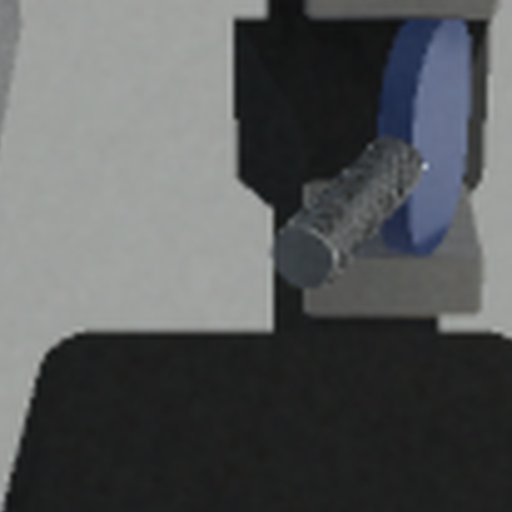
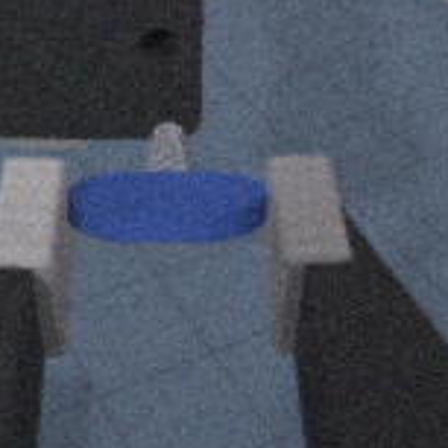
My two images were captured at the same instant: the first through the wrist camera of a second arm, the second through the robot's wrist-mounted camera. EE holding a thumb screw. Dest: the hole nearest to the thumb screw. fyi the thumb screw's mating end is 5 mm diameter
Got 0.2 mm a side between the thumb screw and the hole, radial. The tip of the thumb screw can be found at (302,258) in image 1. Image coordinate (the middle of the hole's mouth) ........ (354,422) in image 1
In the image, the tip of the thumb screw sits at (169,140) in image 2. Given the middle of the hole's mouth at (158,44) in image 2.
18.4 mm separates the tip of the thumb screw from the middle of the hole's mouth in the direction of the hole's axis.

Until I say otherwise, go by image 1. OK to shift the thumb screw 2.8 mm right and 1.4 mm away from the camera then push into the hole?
Not yet. Swing the thumb screw's back end 24° left and 2° towards the camera, pivoting on its tip. Then make that move, and push it straight in.
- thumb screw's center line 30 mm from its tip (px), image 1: (443,113)
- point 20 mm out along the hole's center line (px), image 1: (343,264)
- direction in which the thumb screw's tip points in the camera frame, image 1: [-0.41, 0.33, -0.85]
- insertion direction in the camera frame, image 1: [0.00, 0.38, -0.92]
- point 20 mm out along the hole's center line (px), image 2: (158,131)
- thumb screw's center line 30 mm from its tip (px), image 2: (166,222)
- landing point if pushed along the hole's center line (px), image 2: (167,60)
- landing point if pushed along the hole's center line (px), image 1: (304,404)

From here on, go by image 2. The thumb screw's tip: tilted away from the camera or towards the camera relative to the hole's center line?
away

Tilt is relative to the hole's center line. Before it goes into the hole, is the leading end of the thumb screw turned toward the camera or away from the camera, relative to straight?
away
